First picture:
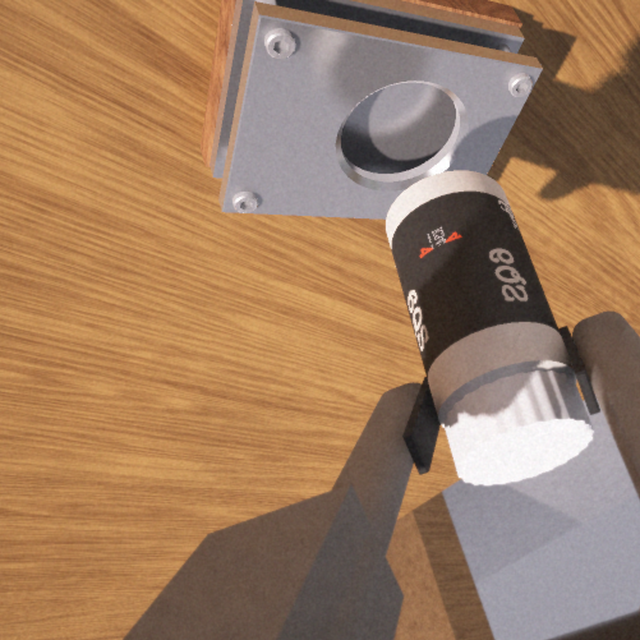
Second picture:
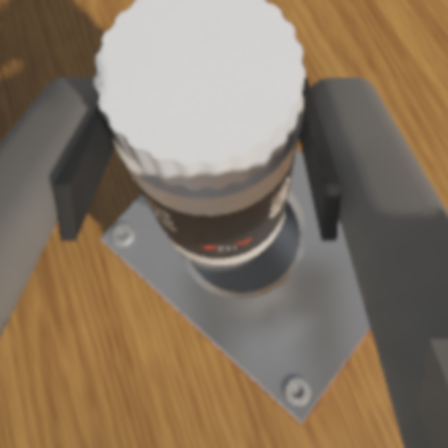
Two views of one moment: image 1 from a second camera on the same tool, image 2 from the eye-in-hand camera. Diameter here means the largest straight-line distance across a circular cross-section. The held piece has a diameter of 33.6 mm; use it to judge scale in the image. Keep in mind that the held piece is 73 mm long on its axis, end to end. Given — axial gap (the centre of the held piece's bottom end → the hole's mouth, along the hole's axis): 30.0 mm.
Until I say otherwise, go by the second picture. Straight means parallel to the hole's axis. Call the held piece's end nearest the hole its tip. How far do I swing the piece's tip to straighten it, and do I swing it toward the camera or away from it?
3°, toward the camera
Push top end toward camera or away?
away
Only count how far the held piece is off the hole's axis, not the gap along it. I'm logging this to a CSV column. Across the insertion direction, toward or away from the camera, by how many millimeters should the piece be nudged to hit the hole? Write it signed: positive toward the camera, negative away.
1
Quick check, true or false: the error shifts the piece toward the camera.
False
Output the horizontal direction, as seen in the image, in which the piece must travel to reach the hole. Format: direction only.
right
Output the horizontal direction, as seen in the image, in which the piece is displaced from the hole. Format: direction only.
left
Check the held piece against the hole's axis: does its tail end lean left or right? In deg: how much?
Right, 3 degrees
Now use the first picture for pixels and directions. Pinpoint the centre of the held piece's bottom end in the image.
(445, 212)
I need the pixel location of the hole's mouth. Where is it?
(403, 140)
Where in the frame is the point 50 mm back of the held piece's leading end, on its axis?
(497, 366)
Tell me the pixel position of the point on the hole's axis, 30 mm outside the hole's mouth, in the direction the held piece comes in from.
(436, 215)
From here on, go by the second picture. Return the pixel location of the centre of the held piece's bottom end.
(221, 201)
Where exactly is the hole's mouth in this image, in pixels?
(241, 232)
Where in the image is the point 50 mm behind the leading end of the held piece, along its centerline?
(209, 126)
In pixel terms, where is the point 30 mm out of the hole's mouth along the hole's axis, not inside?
(231, 201)
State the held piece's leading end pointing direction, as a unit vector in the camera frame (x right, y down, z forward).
[0.02, 0.42, 0.91]
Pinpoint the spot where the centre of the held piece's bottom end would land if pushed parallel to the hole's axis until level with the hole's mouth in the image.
(233, 232)
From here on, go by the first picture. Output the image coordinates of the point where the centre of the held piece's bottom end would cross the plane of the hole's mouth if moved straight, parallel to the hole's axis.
(411, 136)
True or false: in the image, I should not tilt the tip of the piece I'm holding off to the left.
False
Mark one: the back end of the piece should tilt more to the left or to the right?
right
